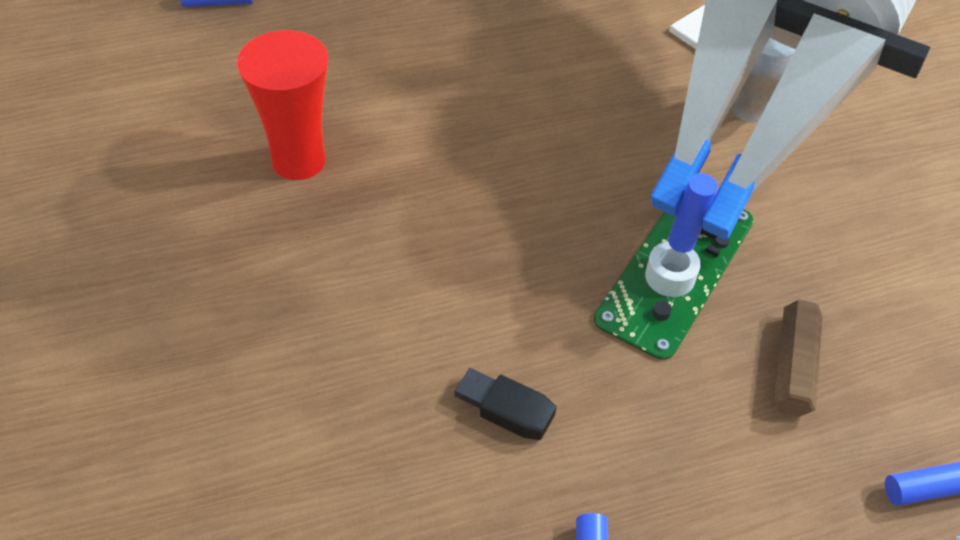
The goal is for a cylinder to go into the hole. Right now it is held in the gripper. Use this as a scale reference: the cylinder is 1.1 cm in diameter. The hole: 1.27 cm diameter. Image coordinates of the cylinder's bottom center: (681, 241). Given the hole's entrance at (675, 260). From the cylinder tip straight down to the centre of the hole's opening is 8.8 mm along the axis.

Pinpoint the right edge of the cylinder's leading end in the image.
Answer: (694, 246)
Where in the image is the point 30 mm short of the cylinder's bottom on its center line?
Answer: (699, 193)
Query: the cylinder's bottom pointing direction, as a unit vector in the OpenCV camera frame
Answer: [-0.07, 0.59, 0.81]
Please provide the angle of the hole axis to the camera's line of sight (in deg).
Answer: 40 degrees
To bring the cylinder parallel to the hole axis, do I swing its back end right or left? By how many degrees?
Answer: Left, 3 degrees
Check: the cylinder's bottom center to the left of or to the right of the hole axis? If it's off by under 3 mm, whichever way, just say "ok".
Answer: ok
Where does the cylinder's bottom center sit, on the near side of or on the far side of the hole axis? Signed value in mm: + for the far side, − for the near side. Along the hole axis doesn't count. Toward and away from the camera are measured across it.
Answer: 3
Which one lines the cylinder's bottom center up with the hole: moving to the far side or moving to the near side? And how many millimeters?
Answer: Near side, 3 mm
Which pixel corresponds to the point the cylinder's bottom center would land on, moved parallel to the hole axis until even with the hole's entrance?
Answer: (677, 255)
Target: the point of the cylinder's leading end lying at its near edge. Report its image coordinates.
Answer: (678, 251)
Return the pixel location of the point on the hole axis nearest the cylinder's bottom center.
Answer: (679, 246)
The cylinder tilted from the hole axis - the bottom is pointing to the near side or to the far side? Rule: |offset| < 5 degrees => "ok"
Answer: ok
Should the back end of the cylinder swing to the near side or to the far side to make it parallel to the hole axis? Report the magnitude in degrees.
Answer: Far side, 1 degree
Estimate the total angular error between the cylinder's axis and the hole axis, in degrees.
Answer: 3 degrees
